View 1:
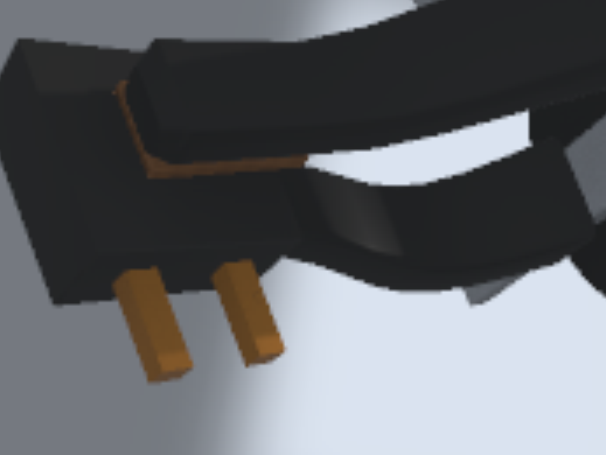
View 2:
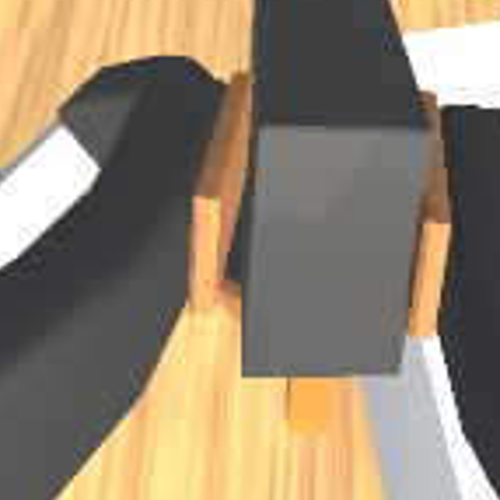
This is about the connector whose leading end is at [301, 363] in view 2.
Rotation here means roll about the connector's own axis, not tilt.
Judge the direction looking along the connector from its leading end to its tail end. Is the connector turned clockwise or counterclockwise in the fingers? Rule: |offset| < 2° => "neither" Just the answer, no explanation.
clockwise

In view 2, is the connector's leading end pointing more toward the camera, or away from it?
away
